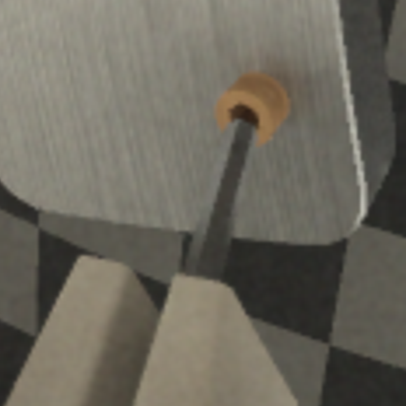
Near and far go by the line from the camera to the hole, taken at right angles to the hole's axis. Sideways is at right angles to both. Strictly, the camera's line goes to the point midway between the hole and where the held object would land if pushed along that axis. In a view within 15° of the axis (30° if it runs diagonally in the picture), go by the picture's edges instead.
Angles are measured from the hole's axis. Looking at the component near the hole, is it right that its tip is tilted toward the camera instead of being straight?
Yes

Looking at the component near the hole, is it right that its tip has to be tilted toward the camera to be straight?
No

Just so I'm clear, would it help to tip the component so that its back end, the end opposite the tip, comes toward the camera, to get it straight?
Yes

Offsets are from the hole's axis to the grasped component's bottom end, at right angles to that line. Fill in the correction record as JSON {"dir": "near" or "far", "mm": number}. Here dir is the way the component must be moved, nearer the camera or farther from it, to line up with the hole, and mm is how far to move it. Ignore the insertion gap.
{"dir": "far", "mm": 2}

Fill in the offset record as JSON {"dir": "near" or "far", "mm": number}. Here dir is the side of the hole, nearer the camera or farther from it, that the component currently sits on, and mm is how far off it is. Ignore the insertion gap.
{"dir": "near", "mm": 2}

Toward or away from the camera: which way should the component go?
Away from the camera

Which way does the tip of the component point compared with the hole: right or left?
Left

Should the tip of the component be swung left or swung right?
It should be swung right.

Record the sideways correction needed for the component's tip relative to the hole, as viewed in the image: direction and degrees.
Right, 16°
